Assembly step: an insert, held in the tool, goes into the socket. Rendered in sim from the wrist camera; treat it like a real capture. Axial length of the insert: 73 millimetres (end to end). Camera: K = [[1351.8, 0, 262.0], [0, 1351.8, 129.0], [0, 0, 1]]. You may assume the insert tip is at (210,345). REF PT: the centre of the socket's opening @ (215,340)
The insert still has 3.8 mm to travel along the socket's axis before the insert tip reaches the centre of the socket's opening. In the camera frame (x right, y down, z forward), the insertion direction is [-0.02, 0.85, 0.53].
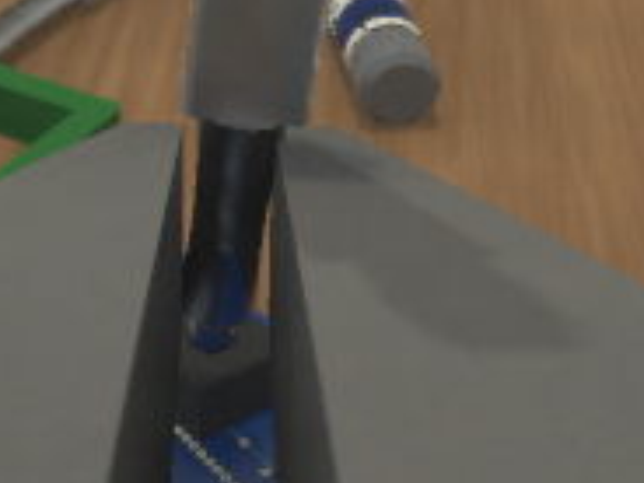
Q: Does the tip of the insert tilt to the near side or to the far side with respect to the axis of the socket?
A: Far side

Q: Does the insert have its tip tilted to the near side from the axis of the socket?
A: No

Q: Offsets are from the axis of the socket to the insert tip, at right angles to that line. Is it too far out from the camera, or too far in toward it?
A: Too far in toward the camera, 5.0 mm.

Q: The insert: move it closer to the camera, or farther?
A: Farther

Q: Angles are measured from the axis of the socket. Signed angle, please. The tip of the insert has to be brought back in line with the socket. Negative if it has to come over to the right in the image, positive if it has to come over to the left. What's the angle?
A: -5°

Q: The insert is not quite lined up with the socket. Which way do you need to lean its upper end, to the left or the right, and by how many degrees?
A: To the left, 5°
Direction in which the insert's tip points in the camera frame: [-0.12, 0.75, 0.65]
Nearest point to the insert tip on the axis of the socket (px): (215,309)
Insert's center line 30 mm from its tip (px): (247,87)
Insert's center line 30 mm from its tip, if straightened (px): (211,50)
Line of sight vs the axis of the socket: 49 deg
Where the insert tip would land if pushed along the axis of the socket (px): (210,376)

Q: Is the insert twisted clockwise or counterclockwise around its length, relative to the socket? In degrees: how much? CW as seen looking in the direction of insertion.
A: Can't tell exactly from this view: somewhere between 55 deg clockwise and 25 deg clockwise. A closer look or another angle would help.
